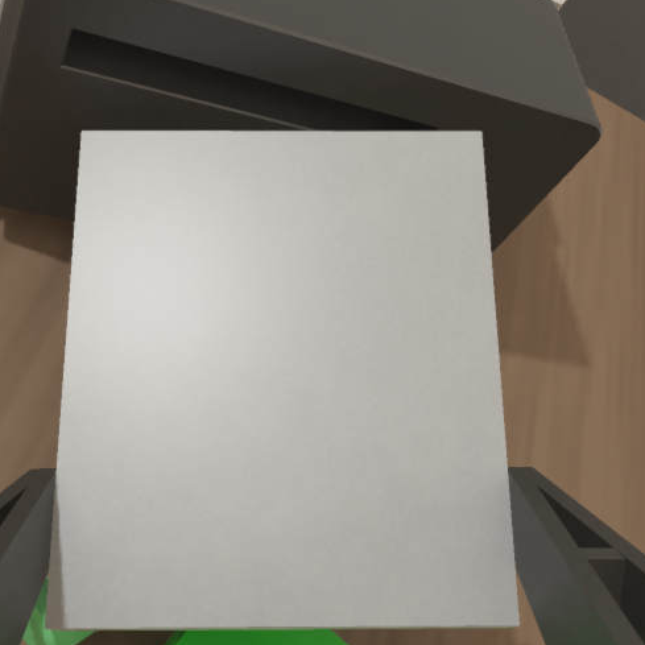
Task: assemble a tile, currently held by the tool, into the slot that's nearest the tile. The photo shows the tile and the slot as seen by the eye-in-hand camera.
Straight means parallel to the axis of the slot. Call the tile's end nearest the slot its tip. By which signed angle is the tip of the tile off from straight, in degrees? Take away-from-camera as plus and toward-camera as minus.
-13°
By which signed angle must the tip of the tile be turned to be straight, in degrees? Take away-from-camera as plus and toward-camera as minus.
+13°
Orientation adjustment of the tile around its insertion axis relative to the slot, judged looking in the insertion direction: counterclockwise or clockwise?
clockwise
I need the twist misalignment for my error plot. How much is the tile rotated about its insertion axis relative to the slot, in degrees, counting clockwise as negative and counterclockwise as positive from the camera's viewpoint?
24°
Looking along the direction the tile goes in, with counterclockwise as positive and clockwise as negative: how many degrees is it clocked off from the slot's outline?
24°
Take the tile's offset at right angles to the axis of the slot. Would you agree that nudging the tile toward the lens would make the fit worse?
No
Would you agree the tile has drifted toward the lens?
No
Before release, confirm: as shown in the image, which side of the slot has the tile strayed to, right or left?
Right
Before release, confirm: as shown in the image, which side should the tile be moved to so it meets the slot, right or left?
Left
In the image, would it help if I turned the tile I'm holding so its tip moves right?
No
